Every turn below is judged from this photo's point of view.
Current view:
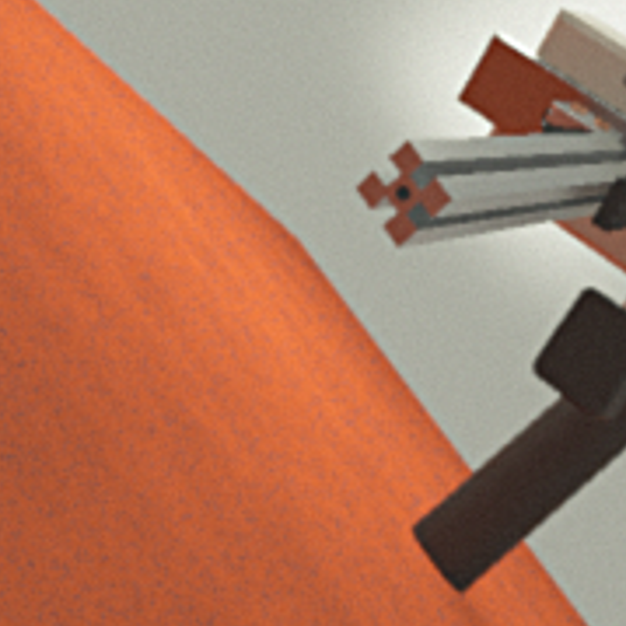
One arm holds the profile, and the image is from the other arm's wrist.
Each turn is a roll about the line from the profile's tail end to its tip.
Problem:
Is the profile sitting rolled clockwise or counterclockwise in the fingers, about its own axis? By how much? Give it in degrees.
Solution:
Clockwise, 19 degrees
